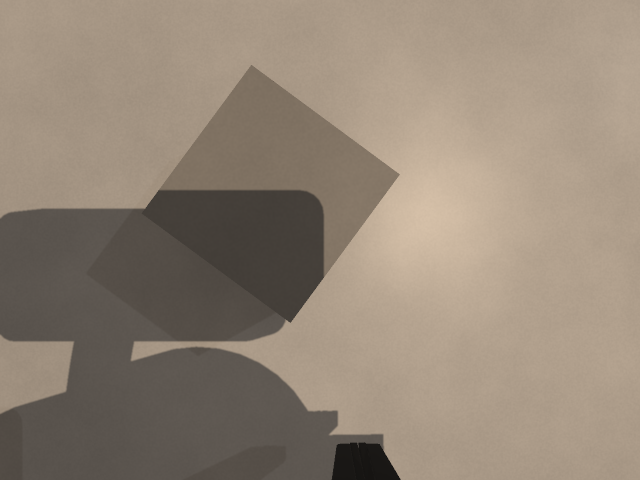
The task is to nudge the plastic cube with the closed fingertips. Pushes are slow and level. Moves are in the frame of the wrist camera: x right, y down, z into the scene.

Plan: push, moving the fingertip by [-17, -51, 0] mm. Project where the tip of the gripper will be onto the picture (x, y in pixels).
[290, 251]

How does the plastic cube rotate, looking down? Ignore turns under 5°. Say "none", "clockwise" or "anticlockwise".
clockwise

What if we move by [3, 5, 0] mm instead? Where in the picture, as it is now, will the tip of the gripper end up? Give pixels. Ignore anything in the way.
[369, 469]
